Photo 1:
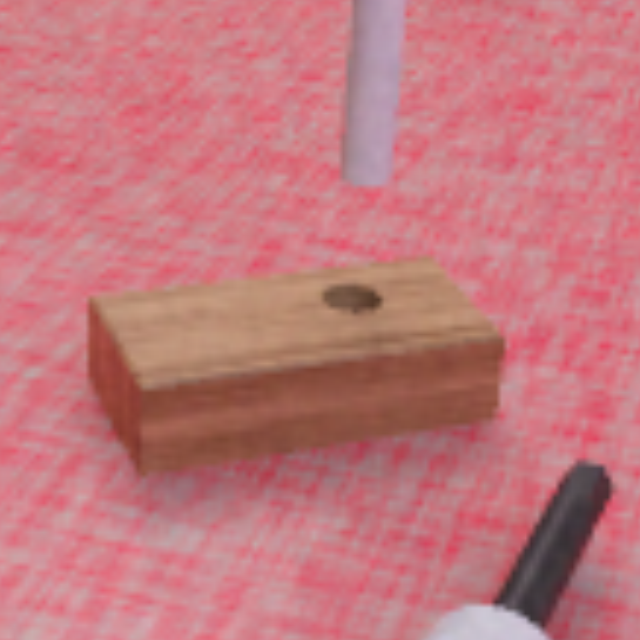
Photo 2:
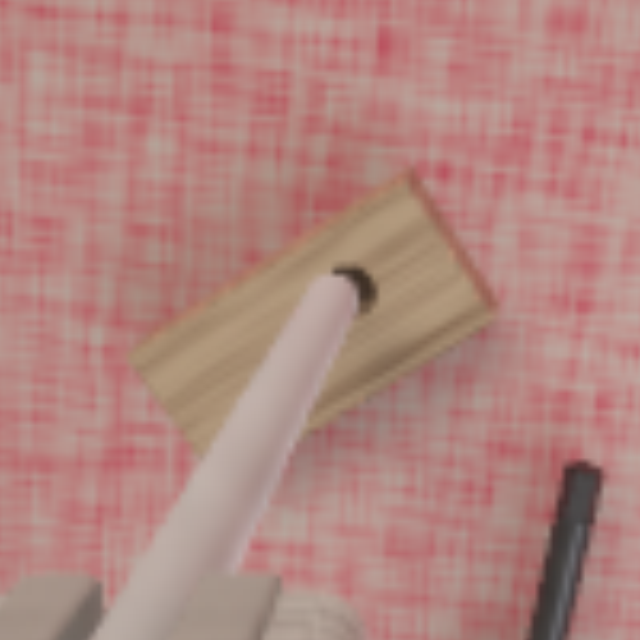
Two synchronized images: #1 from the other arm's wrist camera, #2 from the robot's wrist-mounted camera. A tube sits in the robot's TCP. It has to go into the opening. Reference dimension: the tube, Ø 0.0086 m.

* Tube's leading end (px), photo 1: (365, 176)
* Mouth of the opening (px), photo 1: (352, 297)
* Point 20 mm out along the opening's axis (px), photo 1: (360, 190)
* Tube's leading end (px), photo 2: (332, 298)
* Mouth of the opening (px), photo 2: (348, 293)
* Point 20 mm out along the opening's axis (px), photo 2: (334, 320)
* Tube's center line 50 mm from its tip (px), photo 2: (286, 385)
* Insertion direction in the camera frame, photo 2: [0.01, -0.33, 0.95]
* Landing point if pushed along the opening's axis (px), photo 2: (347, 271)
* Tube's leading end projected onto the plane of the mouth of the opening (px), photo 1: (356, 286)

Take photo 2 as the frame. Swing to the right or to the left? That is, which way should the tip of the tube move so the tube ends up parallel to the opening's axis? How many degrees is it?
0°

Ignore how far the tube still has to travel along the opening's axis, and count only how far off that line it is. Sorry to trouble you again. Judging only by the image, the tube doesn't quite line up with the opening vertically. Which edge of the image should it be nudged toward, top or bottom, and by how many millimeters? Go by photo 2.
Bottom, 3.9 mm

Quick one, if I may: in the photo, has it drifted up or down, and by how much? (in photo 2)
Up, 3.9 mm

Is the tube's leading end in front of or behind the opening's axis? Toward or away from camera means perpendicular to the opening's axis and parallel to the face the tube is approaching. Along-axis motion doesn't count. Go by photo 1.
Behind
